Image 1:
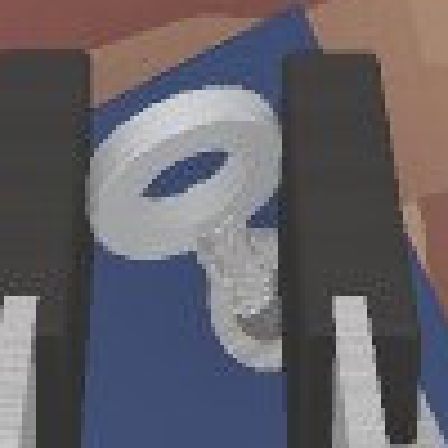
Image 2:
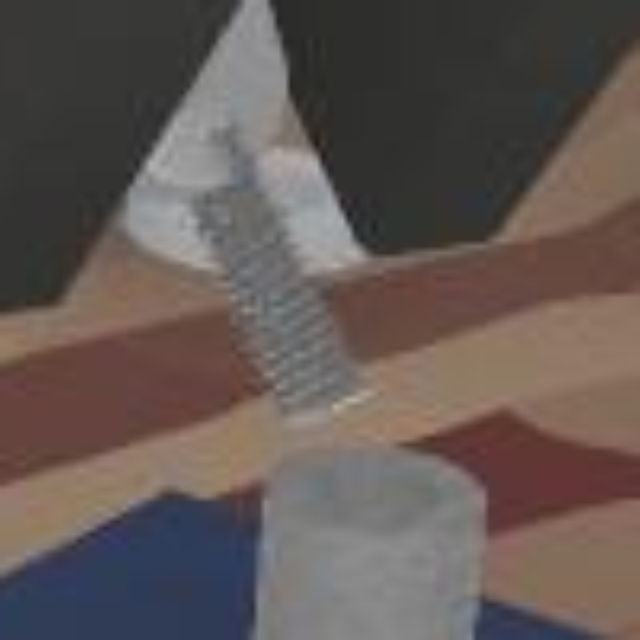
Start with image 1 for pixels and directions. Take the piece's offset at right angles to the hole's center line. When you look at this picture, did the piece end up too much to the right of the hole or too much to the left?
left
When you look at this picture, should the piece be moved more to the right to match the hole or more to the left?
right
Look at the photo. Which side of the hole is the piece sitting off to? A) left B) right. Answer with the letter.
A
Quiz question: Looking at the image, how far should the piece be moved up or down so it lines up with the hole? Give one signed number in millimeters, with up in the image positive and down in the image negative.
-1.7 mm
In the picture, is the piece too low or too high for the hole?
It's too high in the picture.
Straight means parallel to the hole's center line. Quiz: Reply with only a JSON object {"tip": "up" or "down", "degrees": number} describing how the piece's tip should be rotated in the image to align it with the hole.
{"tip": "up", "degrees": 30}
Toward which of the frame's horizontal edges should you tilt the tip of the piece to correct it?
Toward the top edge
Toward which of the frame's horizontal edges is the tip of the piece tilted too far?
Toward the bottom edge
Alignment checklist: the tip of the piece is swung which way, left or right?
right
